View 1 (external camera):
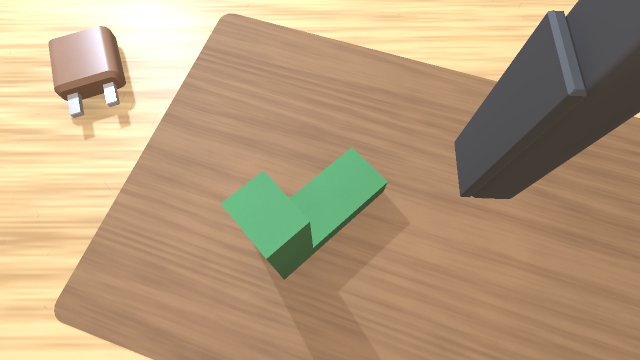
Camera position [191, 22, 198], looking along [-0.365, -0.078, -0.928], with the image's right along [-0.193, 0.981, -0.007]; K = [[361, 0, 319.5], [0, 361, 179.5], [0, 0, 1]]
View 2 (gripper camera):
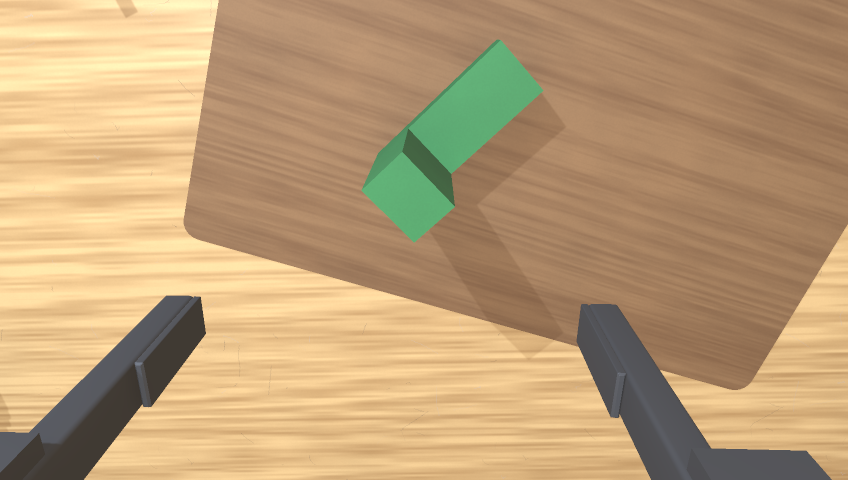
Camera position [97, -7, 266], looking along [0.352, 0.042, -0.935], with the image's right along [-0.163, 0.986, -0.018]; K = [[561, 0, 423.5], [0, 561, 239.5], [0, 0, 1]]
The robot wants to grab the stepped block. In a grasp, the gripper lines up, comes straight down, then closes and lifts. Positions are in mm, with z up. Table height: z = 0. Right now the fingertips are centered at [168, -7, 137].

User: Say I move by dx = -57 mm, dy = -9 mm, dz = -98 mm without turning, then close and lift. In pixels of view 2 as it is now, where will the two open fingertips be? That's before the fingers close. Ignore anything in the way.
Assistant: [280, 61] and [531, 65]

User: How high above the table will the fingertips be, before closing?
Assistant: 39 mm

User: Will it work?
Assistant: No

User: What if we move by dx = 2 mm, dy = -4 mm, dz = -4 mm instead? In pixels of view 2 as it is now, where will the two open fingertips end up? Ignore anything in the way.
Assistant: [193, 312] and [557, 320]

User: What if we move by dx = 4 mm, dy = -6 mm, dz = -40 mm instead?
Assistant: [232, 265] and [527, 271]

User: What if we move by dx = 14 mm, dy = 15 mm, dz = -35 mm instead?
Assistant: [289, 307] and [585, 313]

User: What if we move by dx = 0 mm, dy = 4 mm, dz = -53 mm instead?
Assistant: [272, 244] and [552, 249]

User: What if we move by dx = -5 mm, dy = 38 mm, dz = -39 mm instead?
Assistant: [366, 260] and [666, 266]

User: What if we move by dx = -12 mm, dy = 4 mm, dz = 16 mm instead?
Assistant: [198, 302] and [628, 311]

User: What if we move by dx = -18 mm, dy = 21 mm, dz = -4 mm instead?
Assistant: [292, 255] and [671, 263]
